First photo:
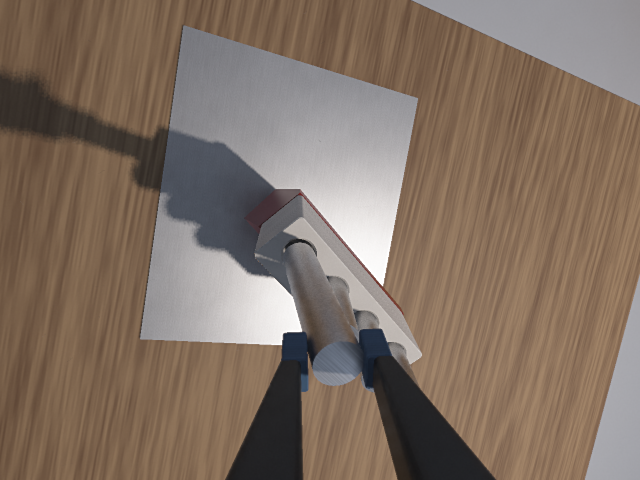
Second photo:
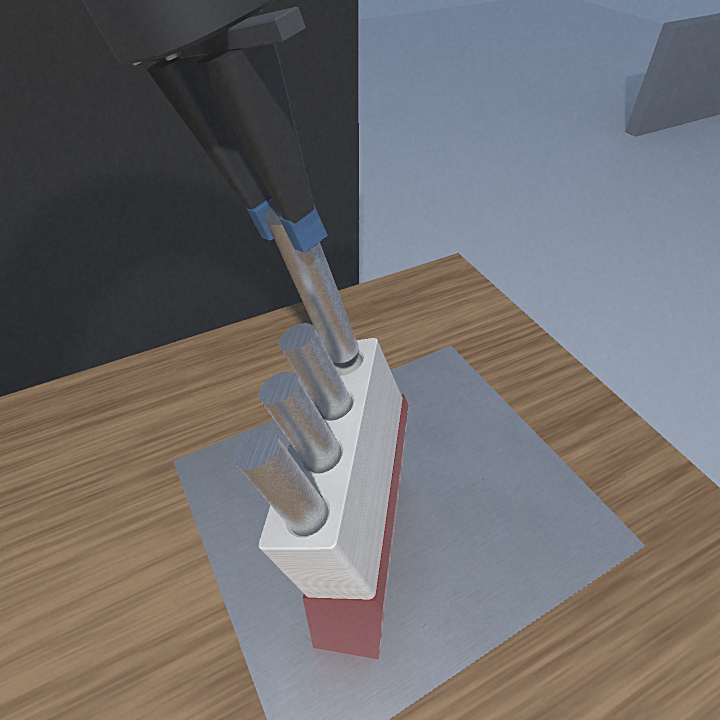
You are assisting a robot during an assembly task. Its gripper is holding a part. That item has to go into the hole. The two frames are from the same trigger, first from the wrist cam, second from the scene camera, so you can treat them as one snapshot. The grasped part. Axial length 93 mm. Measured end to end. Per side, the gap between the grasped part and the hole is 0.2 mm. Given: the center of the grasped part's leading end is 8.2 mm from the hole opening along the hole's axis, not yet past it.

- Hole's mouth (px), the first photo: (298, 254)
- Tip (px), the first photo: (299, 257)
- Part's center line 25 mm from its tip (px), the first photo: (306, 277)
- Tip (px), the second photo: (342, 350)
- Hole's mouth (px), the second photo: (346, 361)
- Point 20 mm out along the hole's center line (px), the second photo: (333, 336)
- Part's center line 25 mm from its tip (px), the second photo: (330, 319)
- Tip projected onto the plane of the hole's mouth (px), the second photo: (347, 360)
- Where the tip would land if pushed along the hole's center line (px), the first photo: (298, 252)
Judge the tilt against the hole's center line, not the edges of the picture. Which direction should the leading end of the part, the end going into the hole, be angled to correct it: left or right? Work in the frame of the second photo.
right
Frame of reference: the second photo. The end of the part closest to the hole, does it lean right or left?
It leans left.
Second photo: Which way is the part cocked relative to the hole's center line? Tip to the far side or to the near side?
Far side
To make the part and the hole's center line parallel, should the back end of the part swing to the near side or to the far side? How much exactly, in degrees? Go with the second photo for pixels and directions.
8° to the far side
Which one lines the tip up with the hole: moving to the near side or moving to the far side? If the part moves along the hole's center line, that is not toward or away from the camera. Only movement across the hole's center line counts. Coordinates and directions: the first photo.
Far side
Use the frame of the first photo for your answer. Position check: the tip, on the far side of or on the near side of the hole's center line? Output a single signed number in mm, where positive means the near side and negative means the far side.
1.5
